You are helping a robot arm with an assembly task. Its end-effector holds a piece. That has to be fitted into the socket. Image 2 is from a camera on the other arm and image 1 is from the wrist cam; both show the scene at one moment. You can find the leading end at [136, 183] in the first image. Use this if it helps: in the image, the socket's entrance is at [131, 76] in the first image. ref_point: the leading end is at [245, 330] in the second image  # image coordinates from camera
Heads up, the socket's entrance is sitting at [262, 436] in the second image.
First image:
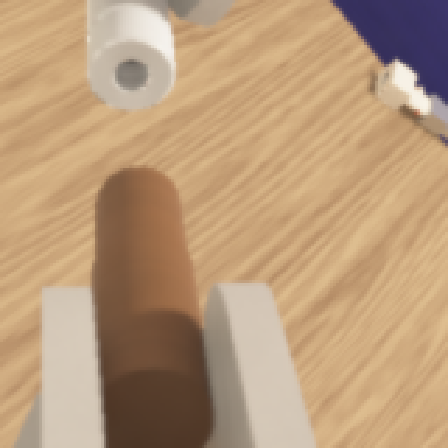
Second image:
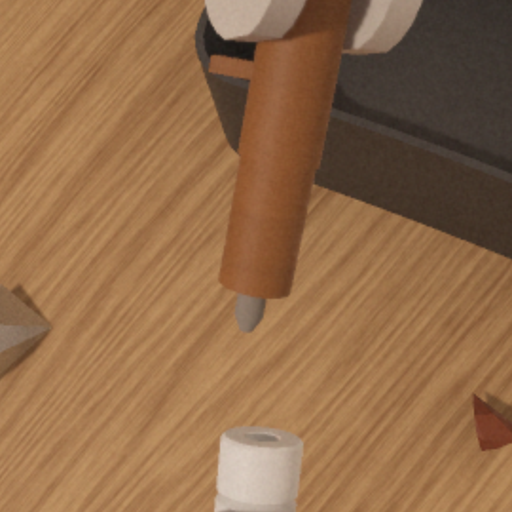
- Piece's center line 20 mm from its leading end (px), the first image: [142, 268]
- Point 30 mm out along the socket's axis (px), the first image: [139, 245]
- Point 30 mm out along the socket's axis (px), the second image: [285, 180]
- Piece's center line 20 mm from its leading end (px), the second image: [276, 169]
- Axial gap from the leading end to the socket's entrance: 11.6 mm
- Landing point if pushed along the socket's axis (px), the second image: [237, 422]
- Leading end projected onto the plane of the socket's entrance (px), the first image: [133, 123]
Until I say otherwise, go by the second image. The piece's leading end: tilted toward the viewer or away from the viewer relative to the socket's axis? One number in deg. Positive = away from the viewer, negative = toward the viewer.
11
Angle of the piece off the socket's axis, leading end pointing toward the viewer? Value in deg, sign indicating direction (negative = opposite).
-11
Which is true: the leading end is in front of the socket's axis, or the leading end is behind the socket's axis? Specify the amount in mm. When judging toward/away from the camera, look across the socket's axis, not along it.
5.4 mm behind
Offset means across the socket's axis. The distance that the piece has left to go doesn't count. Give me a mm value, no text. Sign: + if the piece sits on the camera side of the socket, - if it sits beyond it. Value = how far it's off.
-5.4
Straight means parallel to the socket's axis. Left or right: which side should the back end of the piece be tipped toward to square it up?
Left
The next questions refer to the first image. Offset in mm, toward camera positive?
-6.3 mm
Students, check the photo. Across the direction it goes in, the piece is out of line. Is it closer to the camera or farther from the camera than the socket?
Farther
